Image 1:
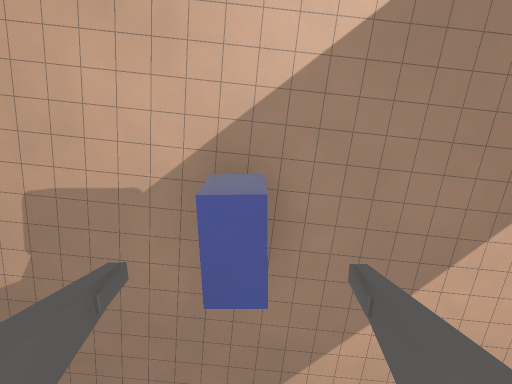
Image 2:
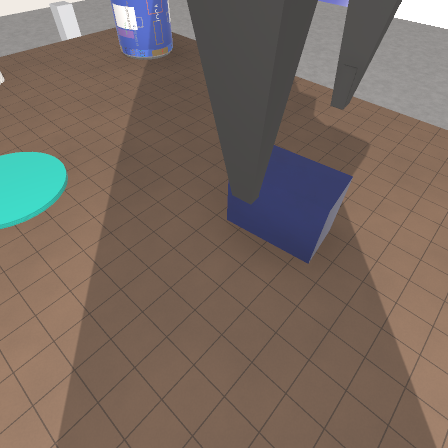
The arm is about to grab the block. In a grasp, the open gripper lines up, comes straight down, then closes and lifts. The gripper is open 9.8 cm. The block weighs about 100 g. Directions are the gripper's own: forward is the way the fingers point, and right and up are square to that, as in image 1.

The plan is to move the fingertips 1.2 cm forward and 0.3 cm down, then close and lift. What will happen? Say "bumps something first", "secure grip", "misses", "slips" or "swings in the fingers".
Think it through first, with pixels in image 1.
Open fingertips: (138, 262) and (339, 264)
Their height above the table: 6.0 cm
Way in: clear.
Between the pads: nothing. They close 1.0 cm short of it.
Answer: misses
